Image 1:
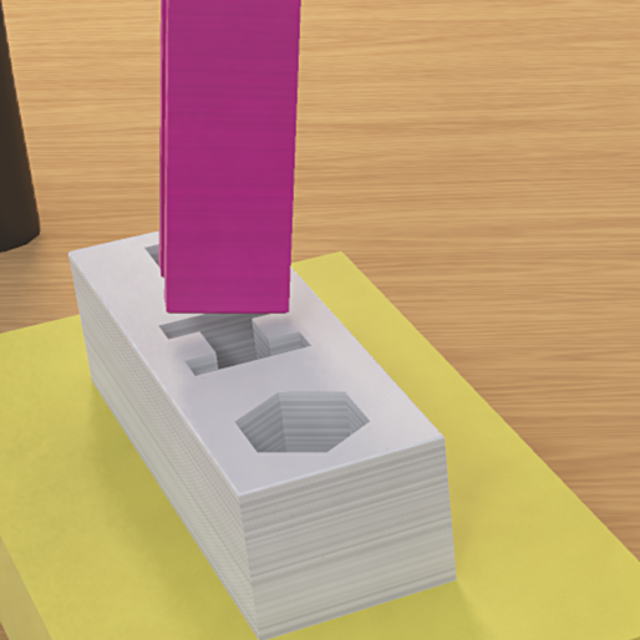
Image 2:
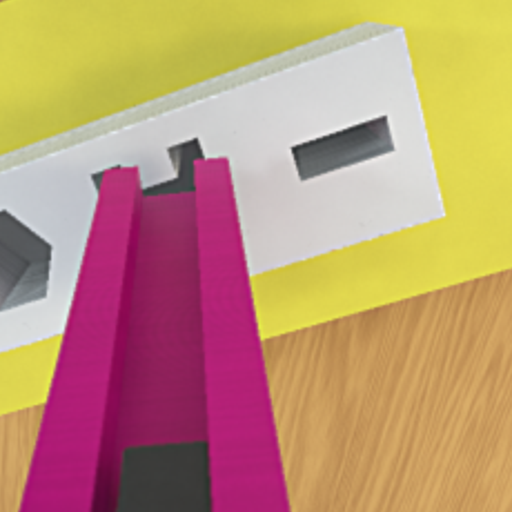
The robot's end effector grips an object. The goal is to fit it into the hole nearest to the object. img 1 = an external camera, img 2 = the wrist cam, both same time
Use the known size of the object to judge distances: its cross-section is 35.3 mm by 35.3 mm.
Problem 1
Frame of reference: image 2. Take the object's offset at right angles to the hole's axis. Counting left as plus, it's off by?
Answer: -3.6 mm
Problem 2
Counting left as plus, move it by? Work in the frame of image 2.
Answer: 3.6 mm
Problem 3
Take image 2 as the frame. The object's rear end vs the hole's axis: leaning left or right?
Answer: right
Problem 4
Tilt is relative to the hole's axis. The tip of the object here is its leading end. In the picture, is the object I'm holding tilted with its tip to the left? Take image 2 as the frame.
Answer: Yes
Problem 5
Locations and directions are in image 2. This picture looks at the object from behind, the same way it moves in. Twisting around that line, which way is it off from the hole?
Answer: Clockwise.
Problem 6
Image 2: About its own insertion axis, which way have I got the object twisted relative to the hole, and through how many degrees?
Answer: Clockwise, through 14 degrees.
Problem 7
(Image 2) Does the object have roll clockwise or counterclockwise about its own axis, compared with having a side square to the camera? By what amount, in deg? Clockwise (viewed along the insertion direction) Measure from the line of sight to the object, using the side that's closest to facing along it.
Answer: 7 degrees counterclockwise
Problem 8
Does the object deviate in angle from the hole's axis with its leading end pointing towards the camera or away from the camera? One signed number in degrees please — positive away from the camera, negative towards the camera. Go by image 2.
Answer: -7
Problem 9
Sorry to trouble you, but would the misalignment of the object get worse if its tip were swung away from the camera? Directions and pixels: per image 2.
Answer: No
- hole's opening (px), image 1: [234, 335]
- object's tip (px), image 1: [222, 291]
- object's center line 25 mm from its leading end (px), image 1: [224, 212]
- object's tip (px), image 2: [173, 216]
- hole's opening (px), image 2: [163, 208]
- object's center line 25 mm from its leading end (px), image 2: [172, 258]
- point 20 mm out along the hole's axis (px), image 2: [158, 229]
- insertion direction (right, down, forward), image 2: [0.05, -0.38, 0.92]
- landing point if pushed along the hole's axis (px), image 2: [175, 203]
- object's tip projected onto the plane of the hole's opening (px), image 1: [228, 329]
